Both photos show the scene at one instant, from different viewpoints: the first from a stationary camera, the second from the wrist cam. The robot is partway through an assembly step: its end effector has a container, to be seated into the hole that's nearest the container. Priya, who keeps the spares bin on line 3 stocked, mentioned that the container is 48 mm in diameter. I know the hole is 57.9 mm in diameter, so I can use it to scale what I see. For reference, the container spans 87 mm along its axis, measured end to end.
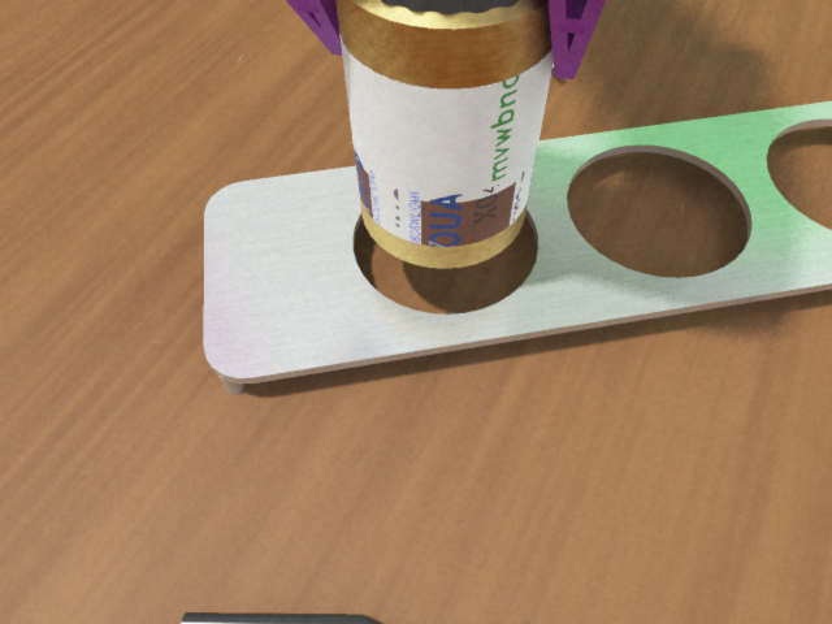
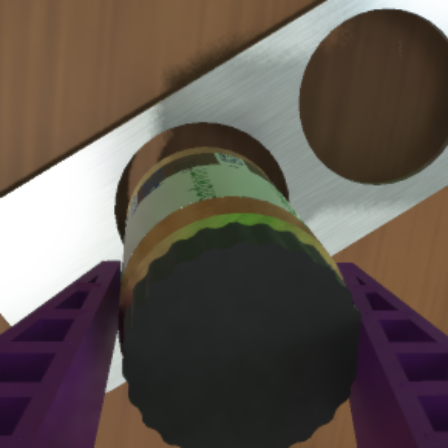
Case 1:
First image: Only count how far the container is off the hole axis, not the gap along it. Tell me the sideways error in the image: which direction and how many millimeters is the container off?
Left, 1 mm
